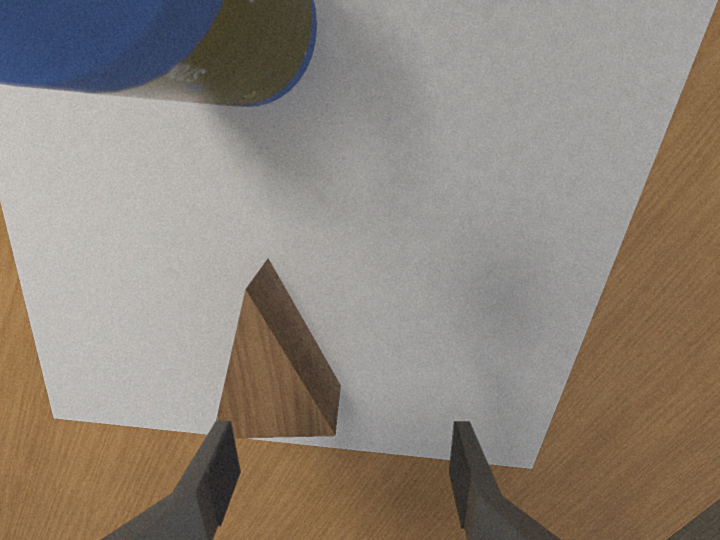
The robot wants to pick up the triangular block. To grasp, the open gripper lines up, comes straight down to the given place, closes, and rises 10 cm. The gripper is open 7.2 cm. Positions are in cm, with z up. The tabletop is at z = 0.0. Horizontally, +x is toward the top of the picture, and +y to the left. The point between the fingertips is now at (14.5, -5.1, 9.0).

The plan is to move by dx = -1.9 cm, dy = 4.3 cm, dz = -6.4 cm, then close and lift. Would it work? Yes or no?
Yes

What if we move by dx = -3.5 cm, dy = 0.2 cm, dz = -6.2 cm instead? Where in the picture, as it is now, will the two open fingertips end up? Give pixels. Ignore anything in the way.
(278, 401) and (416, 401)

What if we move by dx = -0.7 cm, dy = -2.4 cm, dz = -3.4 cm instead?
(321, 395) and (491, 395)

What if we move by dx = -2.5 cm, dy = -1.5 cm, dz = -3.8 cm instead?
(302, 420) and (461, 420)

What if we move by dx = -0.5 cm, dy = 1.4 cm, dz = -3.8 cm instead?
(235, 385) and (400, 385)
